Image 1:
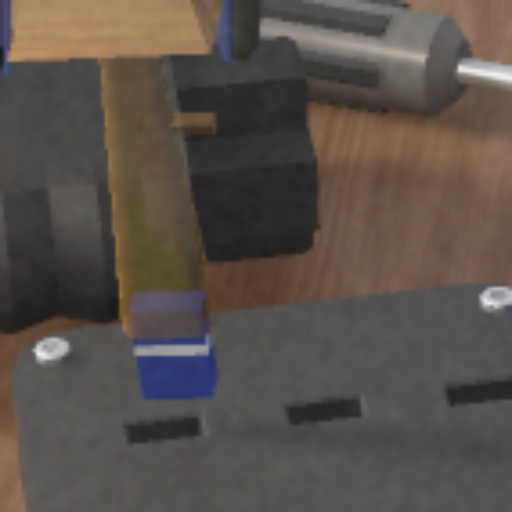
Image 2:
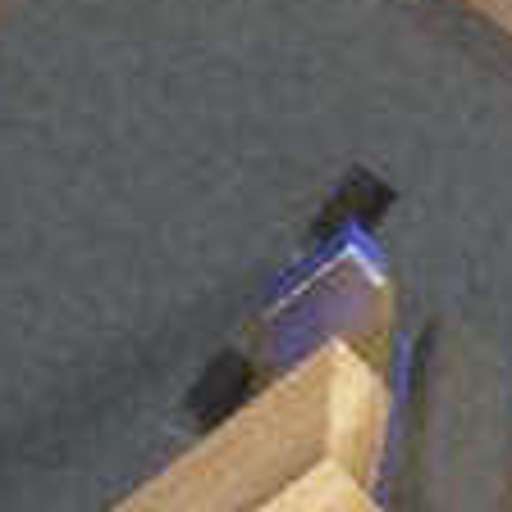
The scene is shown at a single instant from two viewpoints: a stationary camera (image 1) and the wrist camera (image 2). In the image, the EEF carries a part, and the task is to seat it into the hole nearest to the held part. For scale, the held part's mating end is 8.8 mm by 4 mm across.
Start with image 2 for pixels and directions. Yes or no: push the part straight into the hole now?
No. Swing the part's rear end 2° to the left and 4° further from the camera, pivoting on its tip. Twist it 16° anticlockwise, as seen from its rear end. Shift the part 0.8 mm to the right and 2.0 mm nearer to the camera. Then guide it straight in.
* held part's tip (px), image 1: [180, 389]
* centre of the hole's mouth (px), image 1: [165, 427]
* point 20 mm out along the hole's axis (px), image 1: [157, 288]
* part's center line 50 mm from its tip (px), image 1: [126, 32]
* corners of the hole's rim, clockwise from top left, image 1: [126, 422], [199, 413], [204, 433], [130, 442]
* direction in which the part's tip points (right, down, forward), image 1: [0.12, 0.87, 0.47]
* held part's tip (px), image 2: [325, 270]
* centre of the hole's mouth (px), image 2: [344, 224]
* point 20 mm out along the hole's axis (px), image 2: [326, 329]
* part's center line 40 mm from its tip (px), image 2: [310, 487]
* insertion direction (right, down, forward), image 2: [-0.01, -0.49, 0.87]
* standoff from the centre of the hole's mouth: 5.1 mm
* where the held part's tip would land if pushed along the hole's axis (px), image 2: [330, 244]
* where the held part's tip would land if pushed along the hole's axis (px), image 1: [182, 425]
